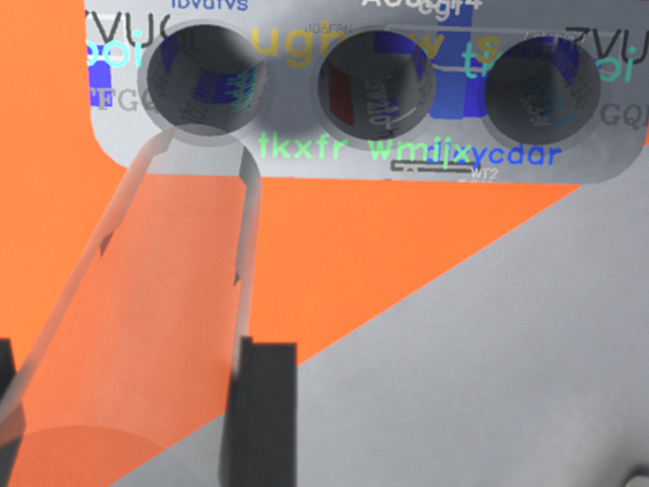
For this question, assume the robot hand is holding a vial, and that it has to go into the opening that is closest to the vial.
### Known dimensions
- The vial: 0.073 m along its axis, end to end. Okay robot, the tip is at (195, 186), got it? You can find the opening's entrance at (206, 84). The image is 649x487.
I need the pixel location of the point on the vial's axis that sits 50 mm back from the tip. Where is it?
(138, 371)
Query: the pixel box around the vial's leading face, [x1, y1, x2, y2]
[134, 128, 255, 242]
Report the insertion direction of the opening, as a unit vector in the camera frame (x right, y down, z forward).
[-0.04, -0.34, 0.94]
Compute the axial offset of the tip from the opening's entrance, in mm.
27 mm
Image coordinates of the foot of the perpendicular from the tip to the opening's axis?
(184, 153)
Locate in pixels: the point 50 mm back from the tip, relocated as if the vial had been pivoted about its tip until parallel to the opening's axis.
(128, 431)
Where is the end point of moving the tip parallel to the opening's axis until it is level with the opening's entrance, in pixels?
(215, 112)
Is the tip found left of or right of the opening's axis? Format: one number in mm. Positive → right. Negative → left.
3
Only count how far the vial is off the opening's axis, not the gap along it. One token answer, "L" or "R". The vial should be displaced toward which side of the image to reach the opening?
L
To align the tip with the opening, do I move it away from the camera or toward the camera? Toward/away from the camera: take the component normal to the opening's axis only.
Toward
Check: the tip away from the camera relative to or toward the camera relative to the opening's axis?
Away
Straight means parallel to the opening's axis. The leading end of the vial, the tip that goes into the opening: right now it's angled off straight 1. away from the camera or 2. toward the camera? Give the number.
1
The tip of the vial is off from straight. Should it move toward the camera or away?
toward
